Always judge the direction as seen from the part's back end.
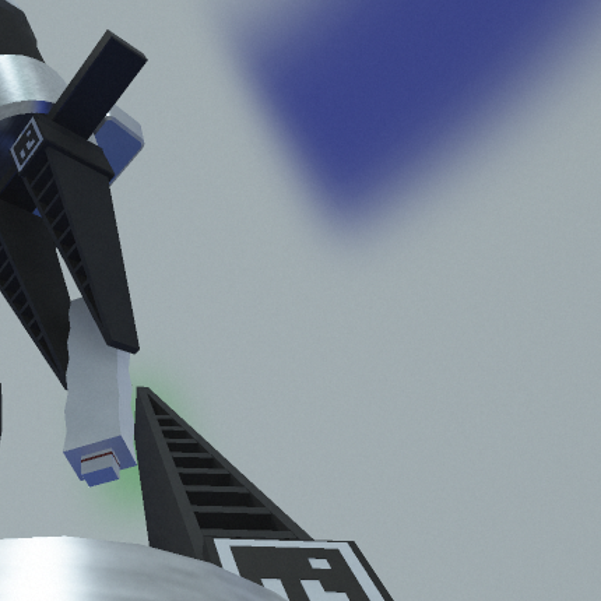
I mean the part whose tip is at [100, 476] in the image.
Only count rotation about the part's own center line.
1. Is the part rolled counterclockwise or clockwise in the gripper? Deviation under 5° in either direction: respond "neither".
counterclockwise
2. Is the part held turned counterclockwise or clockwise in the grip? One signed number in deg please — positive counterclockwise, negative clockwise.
31
